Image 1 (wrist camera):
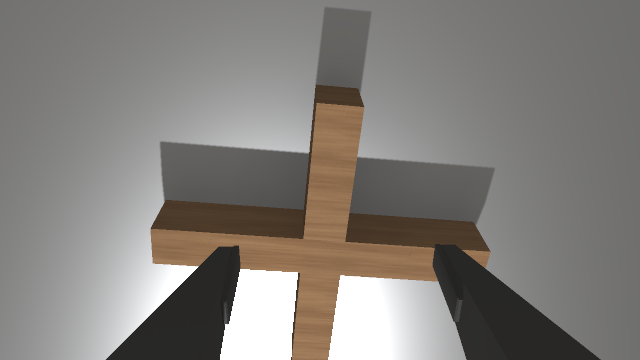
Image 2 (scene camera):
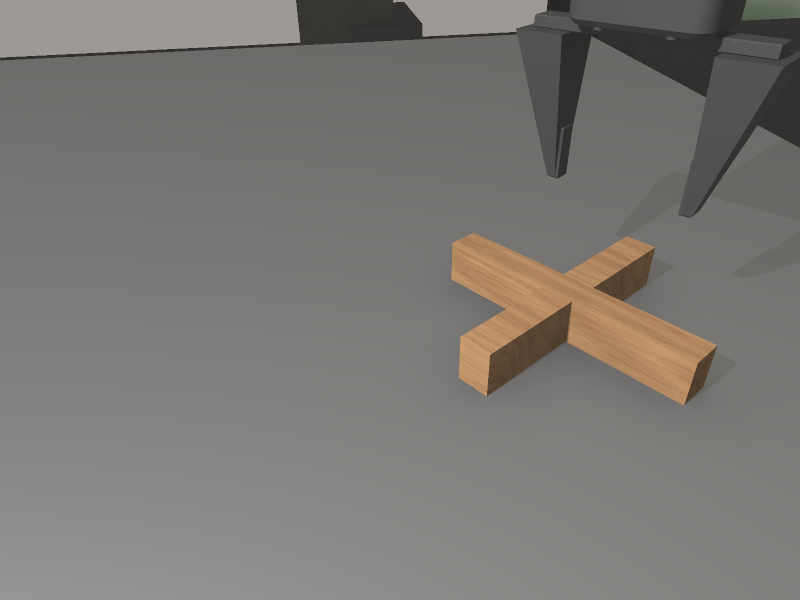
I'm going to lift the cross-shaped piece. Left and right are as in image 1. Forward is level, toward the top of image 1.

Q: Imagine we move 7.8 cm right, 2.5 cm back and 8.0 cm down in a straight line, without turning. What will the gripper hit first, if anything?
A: The cross-shaped piece
